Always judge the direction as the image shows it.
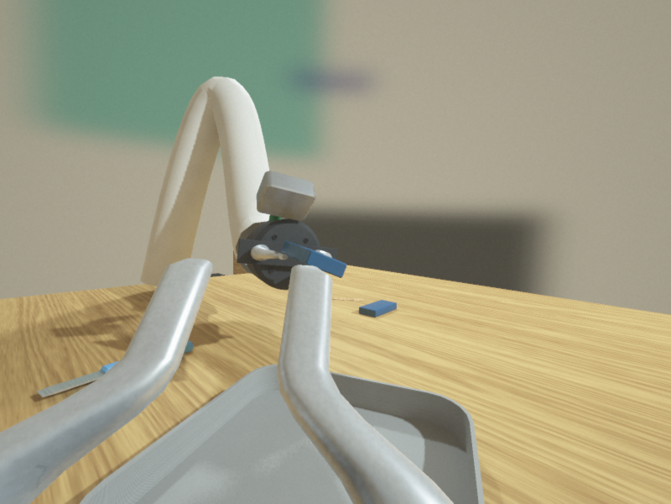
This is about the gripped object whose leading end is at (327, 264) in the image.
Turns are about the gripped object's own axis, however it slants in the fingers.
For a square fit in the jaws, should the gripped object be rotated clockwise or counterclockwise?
counterclockwise
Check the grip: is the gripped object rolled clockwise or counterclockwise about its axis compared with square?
clockwise
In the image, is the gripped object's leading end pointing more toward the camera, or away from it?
toward
